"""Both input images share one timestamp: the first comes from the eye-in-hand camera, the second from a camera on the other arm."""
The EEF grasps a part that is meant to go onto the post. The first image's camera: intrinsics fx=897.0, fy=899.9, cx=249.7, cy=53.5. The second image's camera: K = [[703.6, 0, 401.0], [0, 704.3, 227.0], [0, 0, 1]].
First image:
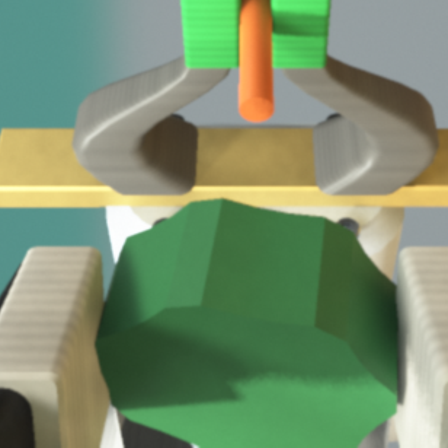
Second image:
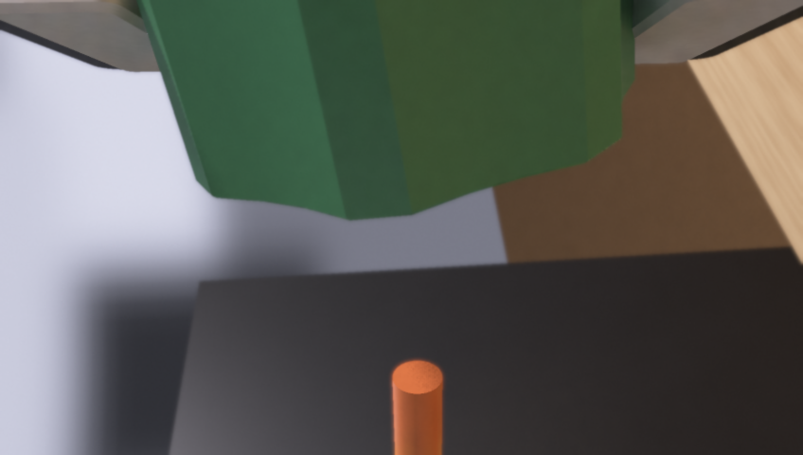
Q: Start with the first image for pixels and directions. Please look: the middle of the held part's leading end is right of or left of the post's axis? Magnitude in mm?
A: 0 mm
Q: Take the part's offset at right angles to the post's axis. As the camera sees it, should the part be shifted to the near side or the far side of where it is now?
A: the near side
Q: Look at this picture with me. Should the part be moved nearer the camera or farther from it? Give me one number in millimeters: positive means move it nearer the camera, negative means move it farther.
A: +2 mm
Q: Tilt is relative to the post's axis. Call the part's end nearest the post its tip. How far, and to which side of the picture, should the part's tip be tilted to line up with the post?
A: 8.0° to the left
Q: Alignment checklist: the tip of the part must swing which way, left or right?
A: left
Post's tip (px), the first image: x=256, y=109
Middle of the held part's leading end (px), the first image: x=256, y=286
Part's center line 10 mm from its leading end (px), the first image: x=245, y=361
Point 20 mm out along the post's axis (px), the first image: x=257, y=223
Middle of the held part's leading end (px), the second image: x=412, y=116
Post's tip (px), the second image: x=417, y=376
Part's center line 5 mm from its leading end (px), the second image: x=402, y=54
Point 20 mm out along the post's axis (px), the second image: x=415, y=197
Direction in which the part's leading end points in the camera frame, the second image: [0.16, 0.87, 0.47]
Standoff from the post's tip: 28 mm
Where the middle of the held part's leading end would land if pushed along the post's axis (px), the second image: x=416, y=389
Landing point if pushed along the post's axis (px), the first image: x=255, y=119
